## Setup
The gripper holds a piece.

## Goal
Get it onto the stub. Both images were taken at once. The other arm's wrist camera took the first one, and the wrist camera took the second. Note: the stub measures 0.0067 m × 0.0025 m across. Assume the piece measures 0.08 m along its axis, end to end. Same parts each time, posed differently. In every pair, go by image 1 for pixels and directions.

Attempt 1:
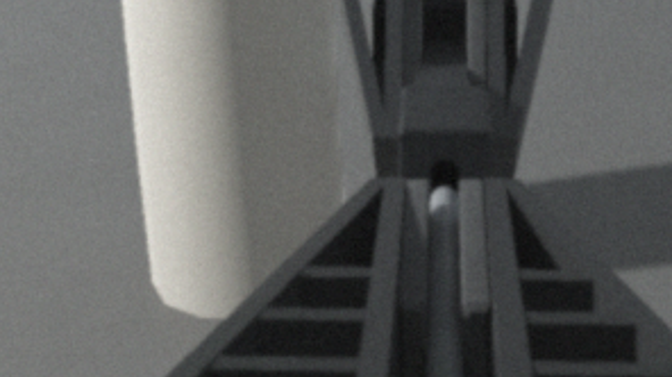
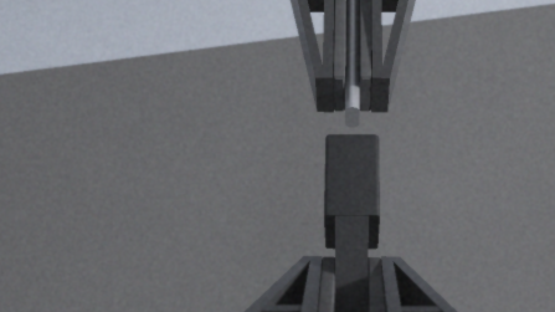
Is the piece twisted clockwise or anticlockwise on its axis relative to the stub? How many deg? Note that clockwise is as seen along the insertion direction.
0°

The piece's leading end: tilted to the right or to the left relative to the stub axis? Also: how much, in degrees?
0°

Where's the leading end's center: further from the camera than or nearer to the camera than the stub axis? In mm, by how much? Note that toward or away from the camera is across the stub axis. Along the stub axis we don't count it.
0.0 mm

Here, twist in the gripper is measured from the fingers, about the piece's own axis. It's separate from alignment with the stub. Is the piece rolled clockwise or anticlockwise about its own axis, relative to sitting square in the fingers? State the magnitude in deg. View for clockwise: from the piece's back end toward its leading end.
0°

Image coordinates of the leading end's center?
[444, 194]

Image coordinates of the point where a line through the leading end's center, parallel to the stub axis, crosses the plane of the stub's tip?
[444, 222]

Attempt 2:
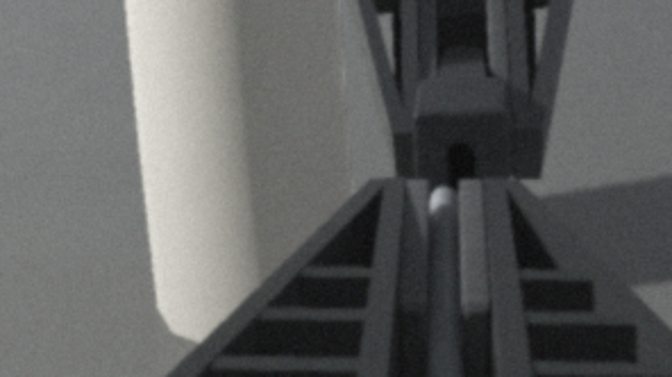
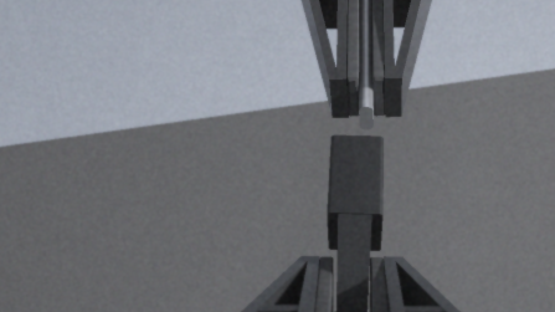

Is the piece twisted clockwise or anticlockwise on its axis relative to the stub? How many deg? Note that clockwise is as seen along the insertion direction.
2° clockwise

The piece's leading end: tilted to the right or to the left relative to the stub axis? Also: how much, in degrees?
1° left

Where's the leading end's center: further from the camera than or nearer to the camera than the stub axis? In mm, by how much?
1.1 mm nearer

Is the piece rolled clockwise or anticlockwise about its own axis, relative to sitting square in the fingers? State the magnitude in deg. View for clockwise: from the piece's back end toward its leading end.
0°

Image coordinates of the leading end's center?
[461, 177]

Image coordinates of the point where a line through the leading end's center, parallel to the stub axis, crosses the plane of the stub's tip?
[461, 210]

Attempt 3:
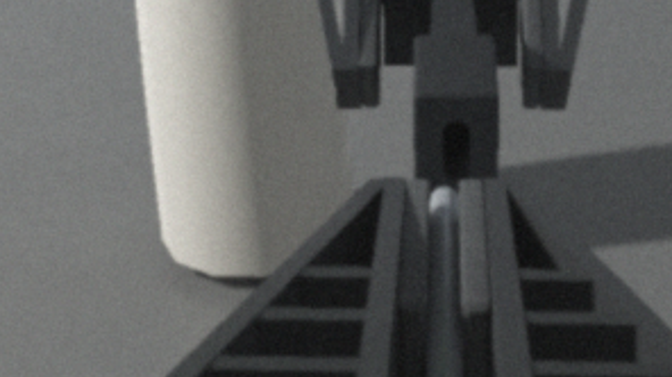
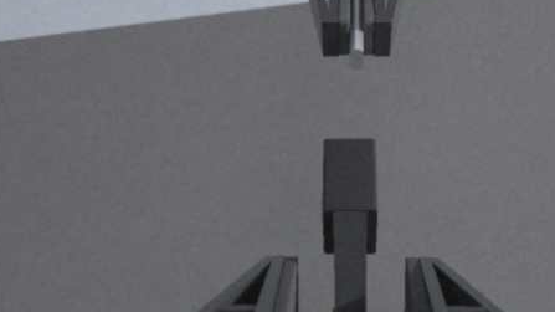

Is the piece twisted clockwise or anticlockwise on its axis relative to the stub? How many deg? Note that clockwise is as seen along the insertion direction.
0°

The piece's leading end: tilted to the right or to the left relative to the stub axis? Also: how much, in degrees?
1° right

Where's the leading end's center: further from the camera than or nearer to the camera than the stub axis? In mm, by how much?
0.3 mm further

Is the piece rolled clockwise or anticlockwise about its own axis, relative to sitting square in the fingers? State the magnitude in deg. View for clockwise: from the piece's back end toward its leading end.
0°

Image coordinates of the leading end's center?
[456, 151]

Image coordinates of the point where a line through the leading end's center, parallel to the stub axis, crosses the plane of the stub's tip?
[457, 225]

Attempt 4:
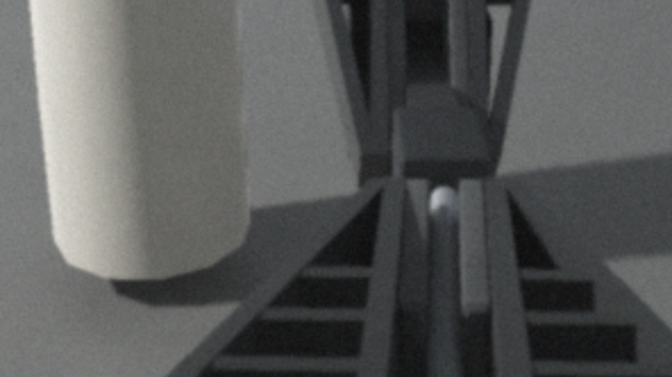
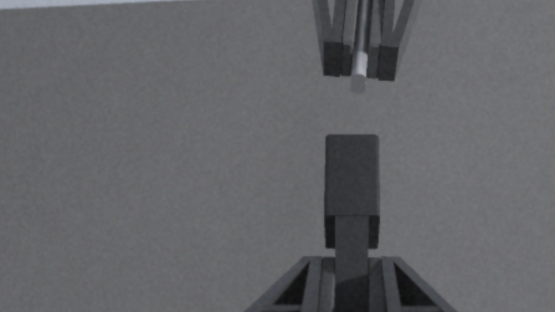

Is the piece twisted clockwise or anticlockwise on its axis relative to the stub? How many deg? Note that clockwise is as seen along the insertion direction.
2° anticlockwise

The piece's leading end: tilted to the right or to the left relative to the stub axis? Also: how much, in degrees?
4° right

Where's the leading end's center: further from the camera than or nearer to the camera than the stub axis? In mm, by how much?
4.2 mm further

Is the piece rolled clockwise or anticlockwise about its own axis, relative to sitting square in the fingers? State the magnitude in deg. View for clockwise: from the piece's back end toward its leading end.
0°

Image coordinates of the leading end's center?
[444, 220]

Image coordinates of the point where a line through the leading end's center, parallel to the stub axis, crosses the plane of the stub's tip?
[444, 265]
